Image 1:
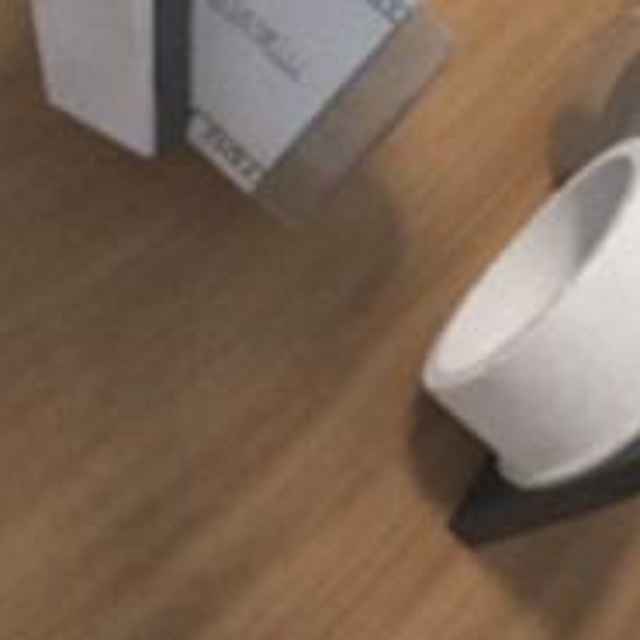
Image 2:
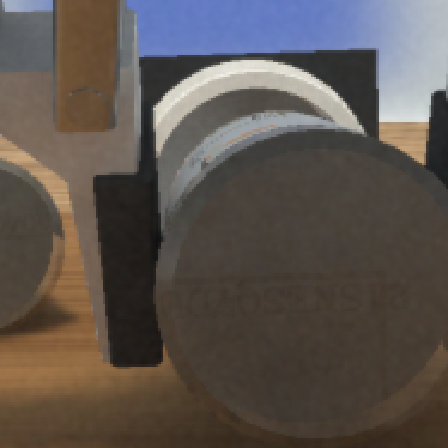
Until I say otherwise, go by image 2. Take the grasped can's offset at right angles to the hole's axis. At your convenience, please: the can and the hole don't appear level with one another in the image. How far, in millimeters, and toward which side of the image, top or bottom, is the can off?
Toward the bottom, 1.3 mm

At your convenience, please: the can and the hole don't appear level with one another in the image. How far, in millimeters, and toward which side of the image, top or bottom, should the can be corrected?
Toward the top, 1.3 mm

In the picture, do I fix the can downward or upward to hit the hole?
Fix it upward in the picture.

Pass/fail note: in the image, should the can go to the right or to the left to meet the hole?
To the left
